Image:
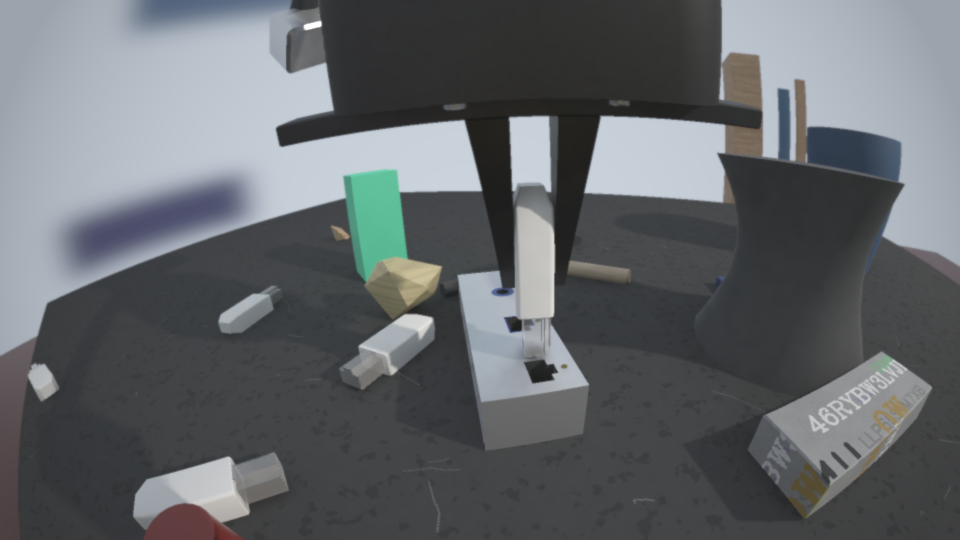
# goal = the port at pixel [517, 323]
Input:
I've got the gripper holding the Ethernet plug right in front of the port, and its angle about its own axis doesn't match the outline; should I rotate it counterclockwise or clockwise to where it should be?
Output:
Rotate it 9° counterclockwise.

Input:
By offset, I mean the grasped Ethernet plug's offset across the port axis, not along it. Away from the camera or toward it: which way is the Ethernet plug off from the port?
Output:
toward

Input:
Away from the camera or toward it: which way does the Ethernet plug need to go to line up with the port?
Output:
away
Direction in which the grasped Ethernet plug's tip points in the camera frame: [0.06, 0.95, 0.32]
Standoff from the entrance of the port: 1.4 mm
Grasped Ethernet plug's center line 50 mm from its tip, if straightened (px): (530, 198)

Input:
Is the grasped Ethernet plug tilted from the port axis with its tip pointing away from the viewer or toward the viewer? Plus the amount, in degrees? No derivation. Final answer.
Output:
Toward, 1 degree
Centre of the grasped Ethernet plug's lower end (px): (533, 347)
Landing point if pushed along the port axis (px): (533, 351)
